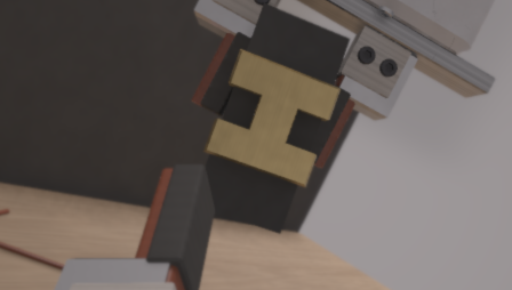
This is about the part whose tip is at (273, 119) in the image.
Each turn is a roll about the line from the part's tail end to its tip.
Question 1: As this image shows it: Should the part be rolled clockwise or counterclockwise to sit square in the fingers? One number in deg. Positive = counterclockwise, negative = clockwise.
-8
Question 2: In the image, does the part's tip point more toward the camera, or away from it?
Toward
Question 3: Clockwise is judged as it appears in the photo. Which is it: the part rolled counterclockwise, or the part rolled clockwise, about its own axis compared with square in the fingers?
Counterclockwise
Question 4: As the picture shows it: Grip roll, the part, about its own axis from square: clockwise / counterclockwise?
Counterclockwise
